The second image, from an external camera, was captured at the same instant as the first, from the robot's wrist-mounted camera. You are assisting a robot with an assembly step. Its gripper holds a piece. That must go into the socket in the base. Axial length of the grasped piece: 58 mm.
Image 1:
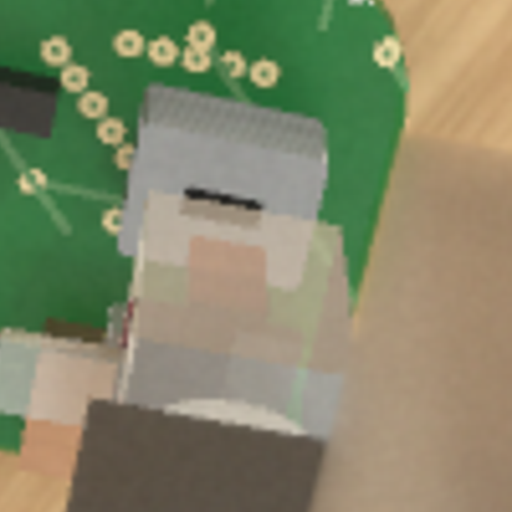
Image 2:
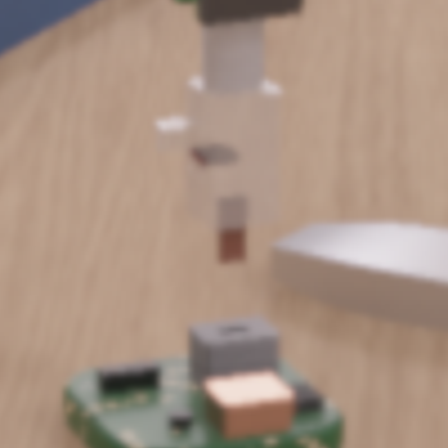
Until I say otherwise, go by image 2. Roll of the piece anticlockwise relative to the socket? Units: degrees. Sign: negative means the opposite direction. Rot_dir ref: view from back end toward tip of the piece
1
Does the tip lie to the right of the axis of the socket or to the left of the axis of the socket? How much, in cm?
0.0 cm
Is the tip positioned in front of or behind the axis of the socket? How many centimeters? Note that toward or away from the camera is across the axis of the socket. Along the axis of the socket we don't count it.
behind, 0.1 cm
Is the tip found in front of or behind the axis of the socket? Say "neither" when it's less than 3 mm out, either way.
neither
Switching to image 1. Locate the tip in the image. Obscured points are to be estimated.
(226, 250)
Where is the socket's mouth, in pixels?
(222, 208)
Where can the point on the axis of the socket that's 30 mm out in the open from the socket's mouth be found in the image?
(220, 414)
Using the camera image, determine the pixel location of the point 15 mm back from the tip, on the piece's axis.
(226, 355)
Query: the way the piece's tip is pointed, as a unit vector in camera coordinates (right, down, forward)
[-0.01, -0.51, 0.86]
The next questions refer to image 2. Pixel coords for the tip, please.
(231, 261)
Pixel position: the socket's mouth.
(233, 329)
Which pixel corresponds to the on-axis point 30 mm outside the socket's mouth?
(235, 137)
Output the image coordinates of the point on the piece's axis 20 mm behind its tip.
(233, 132)
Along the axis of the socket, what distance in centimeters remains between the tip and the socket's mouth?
1.0 cm
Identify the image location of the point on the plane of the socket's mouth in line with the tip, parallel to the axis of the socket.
(231, 327)
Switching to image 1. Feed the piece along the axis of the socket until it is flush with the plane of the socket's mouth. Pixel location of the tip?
(226, 189)
